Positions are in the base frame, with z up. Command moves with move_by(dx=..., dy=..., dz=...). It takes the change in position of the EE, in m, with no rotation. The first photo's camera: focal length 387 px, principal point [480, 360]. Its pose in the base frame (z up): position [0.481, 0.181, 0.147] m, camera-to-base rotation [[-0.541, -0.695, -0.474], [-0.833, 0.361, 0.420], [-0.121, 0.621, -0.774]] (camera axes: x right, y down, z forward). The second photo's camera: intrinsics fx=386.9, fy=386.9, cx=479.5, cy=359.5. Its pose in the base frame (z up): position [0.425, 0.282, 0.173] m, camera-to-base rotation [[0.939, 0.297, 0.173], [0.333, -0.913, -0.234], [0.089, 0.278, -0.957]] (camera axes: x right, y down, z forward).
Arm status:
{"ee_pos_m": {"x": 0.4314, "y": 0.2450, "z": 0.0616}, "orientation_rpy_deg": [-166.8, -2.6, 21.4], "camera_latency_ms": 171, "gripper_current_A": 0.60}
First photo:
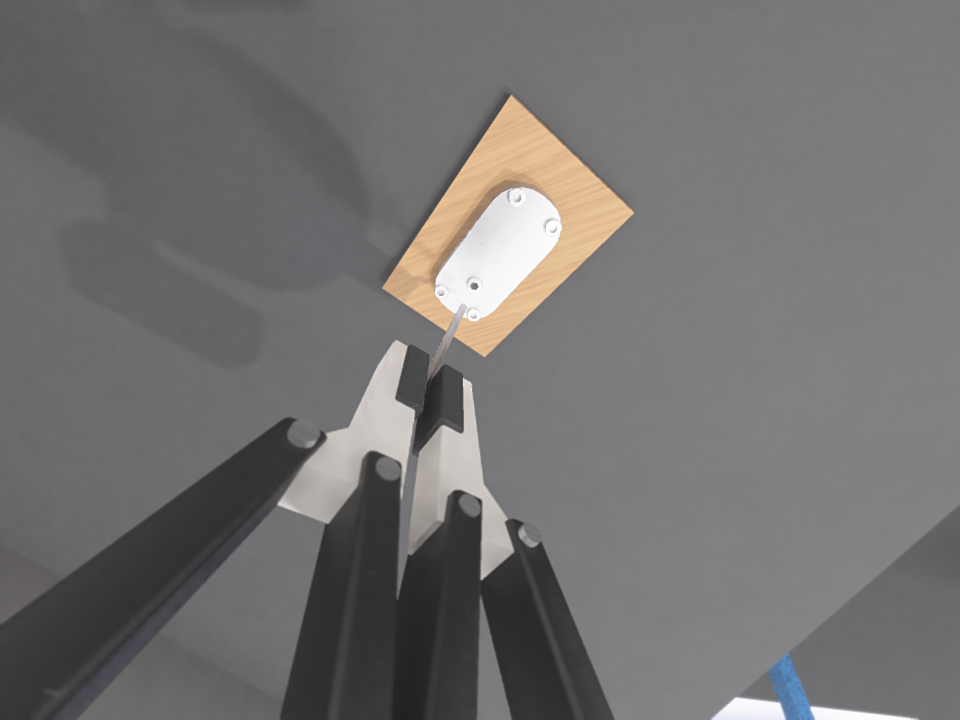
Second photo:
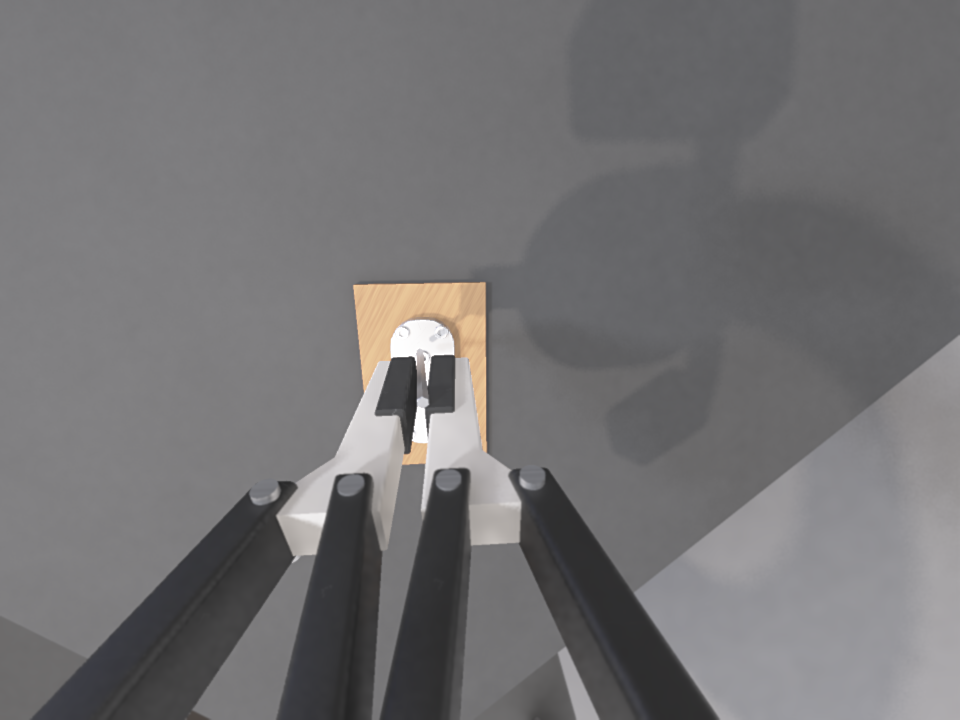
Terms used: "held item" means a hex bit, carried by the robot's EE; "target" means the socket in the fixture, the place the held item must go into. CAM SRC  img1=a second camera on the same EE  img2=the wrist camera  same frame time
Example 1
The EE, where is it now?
{"x": 0.4314, "y": 0.2450, "z": 0.0616}
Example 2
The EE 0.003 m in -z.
move_by(dx=0.0000, dy=0.0000, dz=-0.0030)
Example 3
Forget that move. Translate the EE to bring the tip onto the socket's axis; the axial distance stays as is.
move_by(dx=0.0019, dy=-0.0048, dz=0.0000)
